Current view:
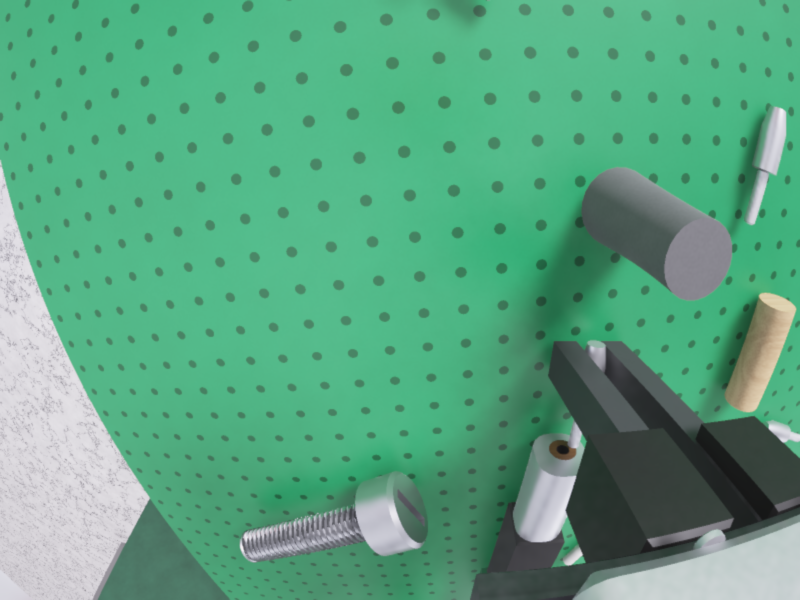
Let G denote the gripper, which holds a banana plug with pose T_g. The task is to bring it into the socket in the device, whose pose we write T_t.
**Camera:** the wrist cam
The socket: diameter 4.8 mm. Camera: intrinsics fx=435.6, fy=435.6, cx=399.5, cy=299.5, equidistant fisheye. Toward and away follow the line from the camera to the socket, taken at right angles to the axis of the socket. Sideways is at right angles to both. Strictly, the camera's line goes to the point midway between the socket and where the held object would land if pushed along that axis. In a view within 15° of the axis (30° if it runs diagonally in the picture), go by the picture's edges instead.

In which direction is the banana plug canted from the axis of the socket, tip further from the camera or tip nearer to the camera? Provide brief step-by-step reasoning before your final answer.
Tip at (572, 445)
30 mm back along its center line: (591, 369)
If it were straight, that would be at (595, 375)
The difference has a component of 5.7 px further from the camera
At about 1.7 px/mm, that's 5.7 / 1.7 = 3.4 mm
Its back end leans asin(3.4 / 30) = 7° that way, so its tip points nearer to the camera
=> Nearer
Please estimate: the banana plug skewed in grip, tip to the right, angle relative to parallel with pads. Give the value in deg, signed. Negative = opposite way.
0
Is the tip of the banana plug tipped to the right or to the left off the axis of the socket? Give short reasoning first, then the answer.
Tip at (572, 445)
30 mm back along its center line: (591, 369)
If it were straight, that would be at (595, 375)
The difference has a component of 5.4 px to the left
At about 3.11 px/mm, that's 5.4 / 3.11 = 1.7 mm
Its back end leans asin(1.7 / 30) = 3° that way, so its tip points to the right
=> Right
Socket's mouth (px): (562, 449)
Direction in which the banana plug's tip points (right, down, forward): [-0.02, 0.95, 0.32]
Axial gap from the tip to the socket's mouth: 1.4 mm
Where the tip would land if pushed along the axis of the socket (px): (571, 448)
